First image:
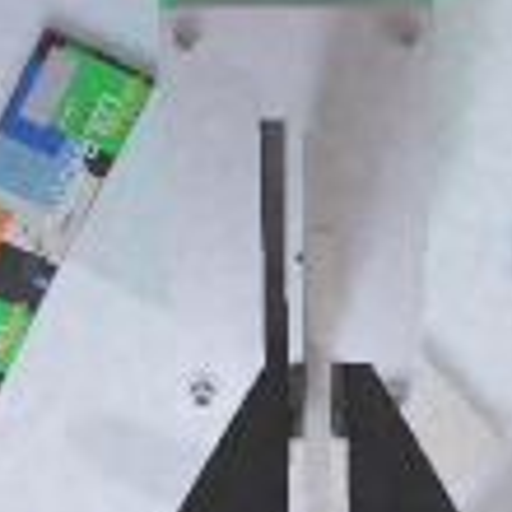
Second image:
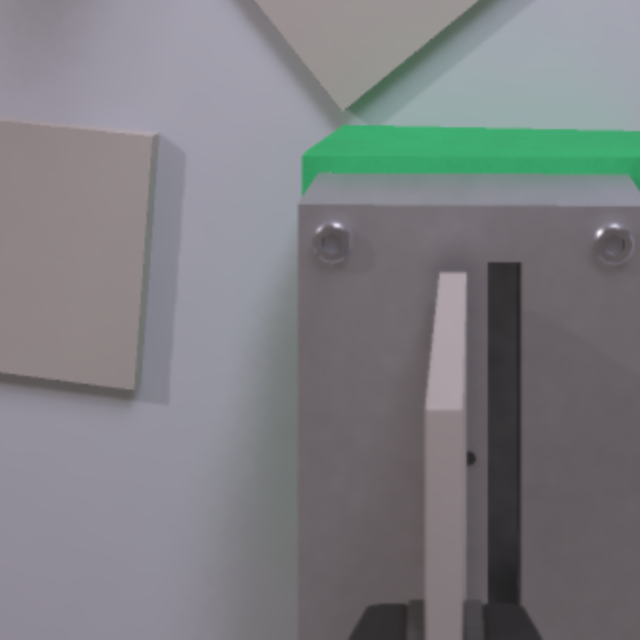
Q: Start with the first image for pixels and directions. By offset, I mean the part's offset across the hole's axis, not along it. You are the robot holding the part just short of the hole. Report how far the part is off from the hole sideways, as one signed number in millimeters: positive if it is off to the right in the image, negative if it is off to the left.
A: +7.8 mm

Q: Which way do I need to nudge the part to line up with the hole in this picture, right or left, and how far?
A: Left, 7.8 mm
